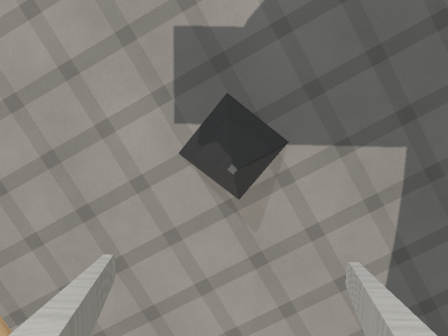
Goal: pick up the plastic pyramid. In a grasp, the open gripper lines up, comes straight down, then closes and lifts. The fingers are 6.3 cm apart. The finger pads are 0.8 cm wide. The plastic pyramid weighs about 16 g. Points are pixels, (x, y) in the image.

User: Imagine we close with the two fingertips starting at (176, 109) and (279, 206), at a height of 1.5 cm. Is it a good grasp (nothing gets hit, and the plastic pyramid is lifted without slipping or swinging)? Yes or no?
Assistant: Yes
